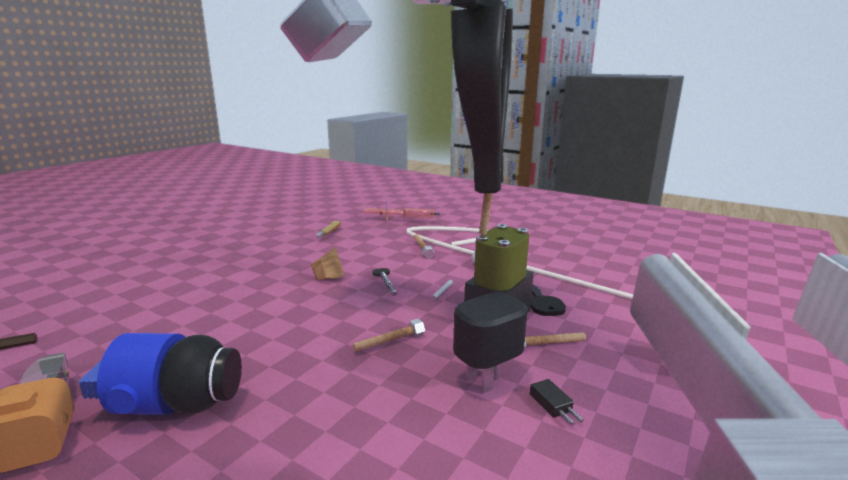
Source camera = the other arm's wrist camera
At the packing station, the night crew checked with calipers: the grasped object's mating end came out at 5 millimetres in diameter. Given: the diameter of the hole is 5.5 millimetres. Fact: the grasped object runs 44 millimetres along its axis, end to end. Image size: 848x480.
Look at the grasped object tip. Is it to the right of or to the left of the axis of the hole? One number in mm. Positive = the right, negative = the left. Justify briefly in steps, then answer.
Tip at [482, 233], hole at [499, 238]
Gap along the axis ≈ 0.9 mm
Pushed straight in, it lands at [482, 234]
Its miss has a component of 16.6 px to the left
Scale that way ≈ 1.65 px/mm
Offset = 16.6 / 1.65 = 10.1 mm
Answer: -10.1
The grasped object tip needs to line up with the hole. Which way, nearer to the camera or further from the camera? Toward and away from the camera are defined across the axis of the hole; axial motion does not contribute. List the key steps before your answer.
Tip at [482, 233], hole at [499, 238]
Gap along the axis ≈ 0.9 mm
Pushed straight in, it lands at [482, 234]
Its miss has a component of 2.4 px further from the camera
Scale that way ≈ 0.55 px/mm
Offset = 2.4 / 0.55 = 4.4 mm
Answer: Nearer
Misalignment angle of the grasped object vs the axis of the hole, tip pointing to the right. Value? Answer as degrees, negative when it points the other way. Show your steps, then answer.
Tip at [482, 233]
20 mm back along its center line: [486, 205]
If it were straight, that would be at [484, 202]
The difference has a component of 2.5 px to the right
At about 1.69 px/mm, that's 2.5 / 1.69 = 1.5 mm
Its tail end leans asin(1.5 / 20) = 4° that way, so its tip points to the left
Answer: -4
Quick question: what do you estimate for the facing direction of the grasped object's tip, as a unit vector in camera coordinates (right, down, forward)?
[-0.05, 0.84, 0.55]
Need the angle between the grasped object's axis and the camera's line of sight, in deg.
58 degrees
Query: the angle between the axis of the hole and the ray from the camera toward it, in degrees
70 degrees
